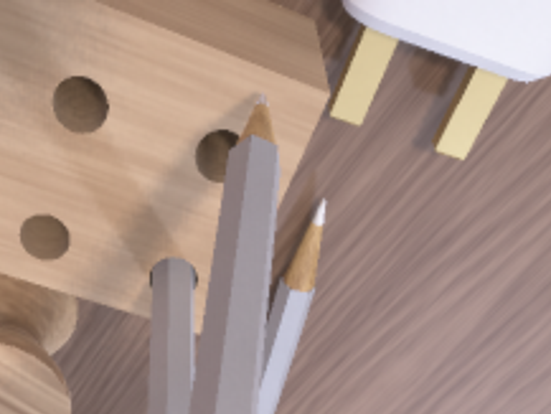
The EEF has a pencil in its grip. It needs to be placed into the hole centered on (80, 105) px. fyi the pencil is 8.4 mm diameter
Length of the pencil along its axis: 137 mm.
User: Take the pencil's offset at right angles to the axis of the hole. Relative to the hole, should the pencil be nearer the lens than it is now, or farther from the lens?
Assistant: Farther
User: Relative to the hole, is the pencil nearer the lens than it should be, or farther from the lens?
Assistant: Nearer
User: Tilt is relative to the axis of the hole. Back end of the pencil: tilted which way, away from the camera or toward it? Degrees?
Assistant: Away from the camera, 4°
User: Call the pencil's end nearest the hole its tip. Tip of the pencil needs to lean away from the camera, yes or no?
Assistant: Yes
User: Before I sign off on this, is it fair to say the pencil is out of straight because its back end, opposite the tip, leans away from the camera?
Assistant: Yes
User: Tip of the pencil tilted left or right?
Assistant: Right
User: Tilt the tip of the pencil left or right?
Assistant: Left
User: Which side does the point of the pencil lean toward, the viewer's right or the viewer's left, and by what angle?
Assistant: The viewer's right, 6°
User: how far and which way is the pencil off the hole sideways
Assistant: 30 mm right
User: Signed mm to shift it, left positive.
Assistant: 30 mm
